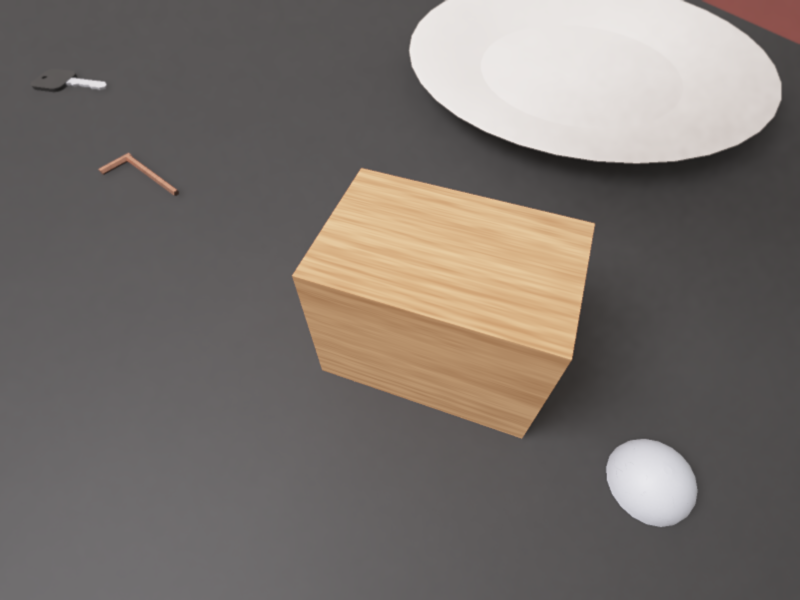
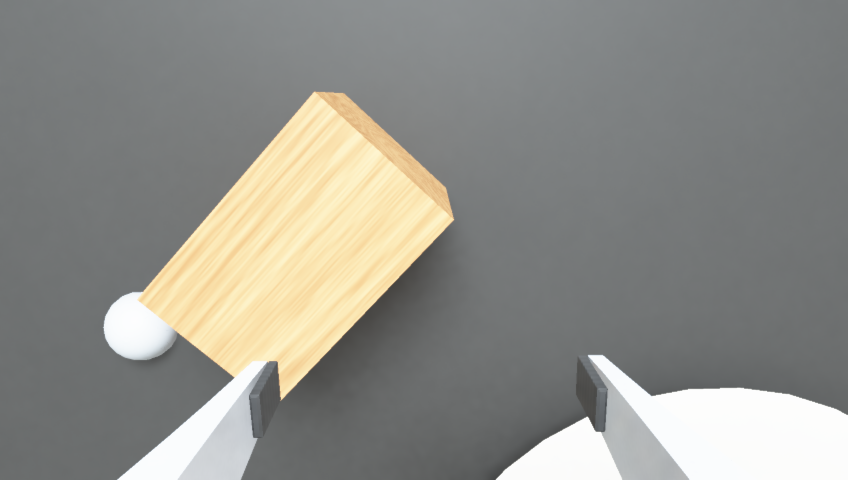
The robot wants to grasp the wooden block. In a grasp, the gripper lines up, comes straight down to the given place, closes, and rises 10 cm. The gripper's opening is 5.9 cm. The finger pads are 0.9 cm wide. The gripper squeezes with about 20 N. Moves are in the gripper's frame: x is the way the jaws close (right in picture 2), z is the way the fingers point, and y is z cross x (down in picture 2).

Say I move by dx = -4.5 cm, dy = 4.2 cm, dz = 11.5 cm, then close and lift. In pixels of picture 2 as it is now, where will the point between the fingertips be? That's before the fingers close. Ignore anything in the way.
(316, 341)

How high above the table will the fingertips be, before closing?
2.4 cm

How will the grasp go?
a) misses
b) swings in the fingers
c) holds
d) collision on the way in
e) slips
e

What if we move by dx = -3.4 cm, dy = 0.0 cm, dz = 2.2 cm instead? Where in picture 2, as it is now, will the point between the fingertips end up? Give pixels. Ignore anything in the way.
(282, 335)

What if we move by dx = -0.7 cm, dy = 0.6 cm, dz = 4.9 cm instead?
(403, 315)
